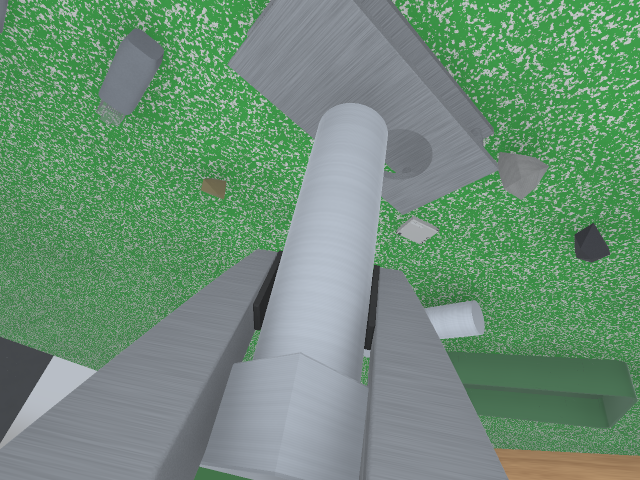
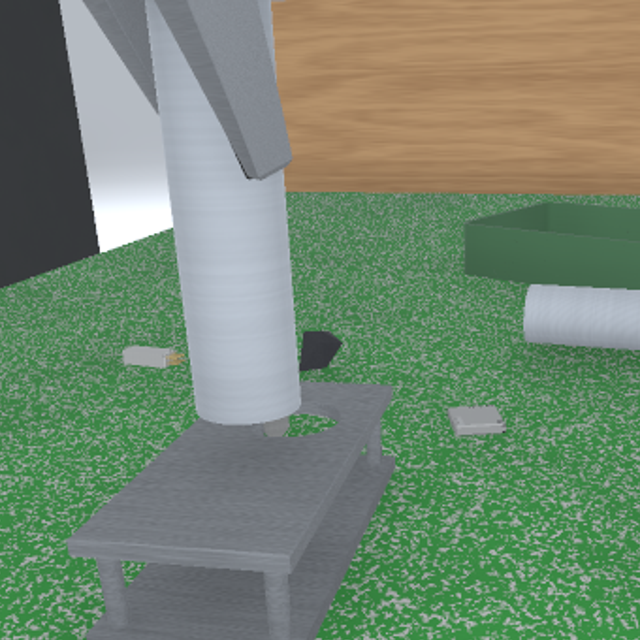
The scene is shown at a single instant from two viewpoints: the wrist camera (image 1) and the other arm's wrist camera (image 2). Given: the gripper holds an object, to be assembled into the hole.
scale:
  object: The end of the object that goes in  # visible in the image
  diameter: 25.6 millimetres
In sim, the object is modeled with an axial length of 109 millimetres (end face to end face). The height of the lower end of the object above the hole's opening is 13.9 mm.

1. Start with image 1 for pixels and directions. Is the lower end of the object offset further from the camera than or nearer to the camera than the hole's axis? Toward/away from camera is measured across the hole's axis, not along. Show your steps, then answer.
Image 1: tip at (352, 133), hole at (398, 156)
Image 2: tip at (249, 406), hole at (292, 418)
Let g be the gap along the axis, d the offset away from image 1's camera, and s the offset to the right in image 1
s ≈ -19.2 mm
In image 1 it looks -7.1 mm out along the axis: 0.65 g + 0.76 d + 0.07 s = -7.1
In image 2 it looks 3.8 mm out along the axis: 0.93 g + 0.14 d + 0.33 s = 3.8
Solving: g = 13.8 mm, d = -19.4 mm
=> nearer
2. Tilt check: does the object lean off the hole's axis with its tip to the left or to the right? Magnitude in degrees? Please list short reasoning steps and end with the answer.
Tip at (352, 133)
50 mm back along its center line: (331, 243)
If it were straight, that would be at (329, 243)
The difference has a component of 1.9 px to the right
At about 3.44 px/mm, that's 1.9 / 3.44 = 0.6 mm
Its back end leans asin(0.6 / 50) = 1° that way, so its tip points to the left
=> left, 1°
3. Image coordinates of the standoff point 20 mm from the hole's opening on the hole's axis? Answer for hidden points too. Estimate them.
(395, 190)
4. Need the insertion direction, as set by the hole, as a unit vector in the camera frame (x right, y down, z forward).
[0.19, -0.80, 0.58]
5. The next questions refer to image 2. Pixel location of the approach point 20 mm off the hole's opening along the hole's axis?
(287, 349)
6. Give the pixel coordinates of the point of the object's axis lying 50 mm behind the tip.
(228, 197)
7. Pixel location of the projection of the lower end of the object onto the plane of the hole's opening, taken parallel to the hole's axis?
(254, 457)
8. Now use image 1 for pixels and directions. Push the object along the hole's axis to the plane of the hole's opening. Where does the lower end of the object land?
(357, 111)
